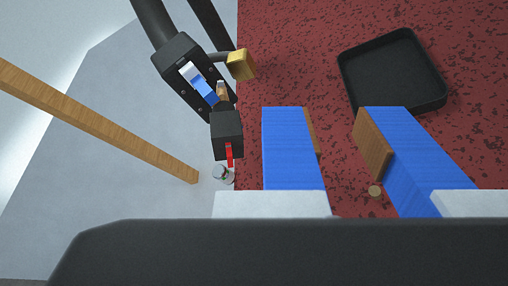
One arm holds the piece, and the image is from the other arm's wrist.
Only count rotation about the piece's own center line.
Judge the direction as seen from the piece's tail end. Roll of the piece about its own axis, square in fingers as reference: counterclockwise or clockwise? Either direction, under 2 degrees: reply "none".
Counterclockwise
